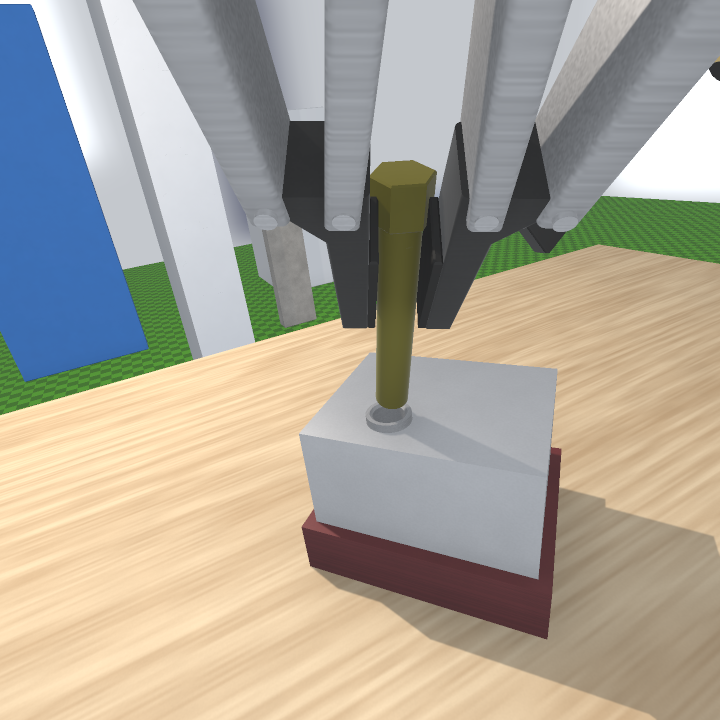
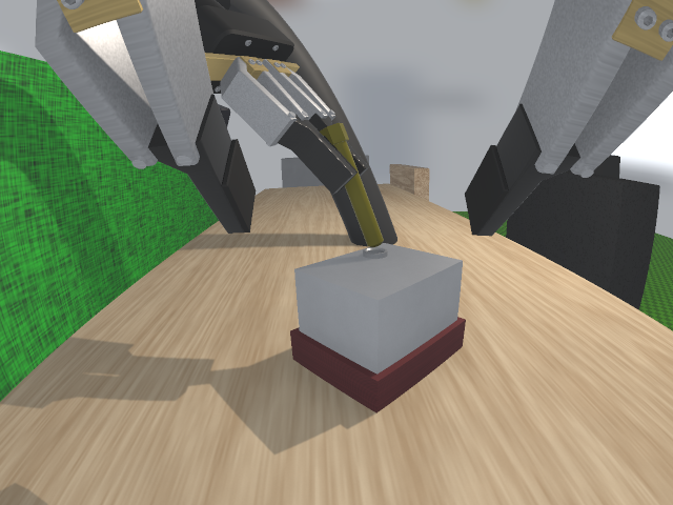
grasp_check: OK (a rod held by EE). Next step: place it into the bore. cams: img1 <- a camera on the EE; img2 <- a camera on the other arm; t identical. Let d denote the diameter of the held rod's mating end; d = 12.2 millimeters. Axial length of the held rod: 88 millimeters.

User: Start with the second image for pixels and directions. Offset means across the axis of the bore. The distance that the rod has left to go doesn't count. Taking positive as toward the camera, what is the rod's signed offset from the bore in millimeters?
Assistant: +2.0 mm
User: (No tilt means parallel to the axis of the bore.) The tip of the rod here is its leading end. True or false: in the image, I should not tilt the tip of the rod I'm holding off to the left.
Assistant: False
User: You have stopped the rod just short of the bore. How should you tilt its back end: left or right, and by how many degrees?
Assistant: Right, 20°
